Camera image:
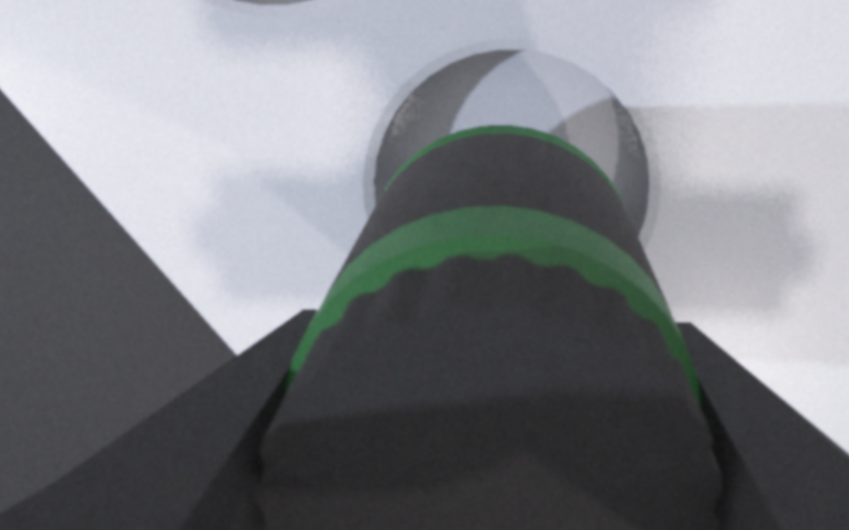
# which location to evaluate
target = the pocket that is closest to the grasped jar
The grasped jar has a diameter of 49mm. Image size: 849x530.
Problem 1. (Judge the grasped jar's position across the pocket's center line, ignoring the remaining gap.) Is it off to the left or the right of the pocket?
left

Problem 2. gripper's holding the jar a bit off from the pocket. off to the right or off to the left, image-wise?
to the left

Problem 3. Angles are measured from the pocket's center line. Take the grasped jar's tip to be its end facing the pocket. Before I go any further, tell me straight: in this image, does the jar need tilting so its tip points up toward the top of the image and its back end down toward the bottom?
No

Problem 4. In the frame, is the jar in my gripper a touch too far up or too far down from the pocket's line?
down
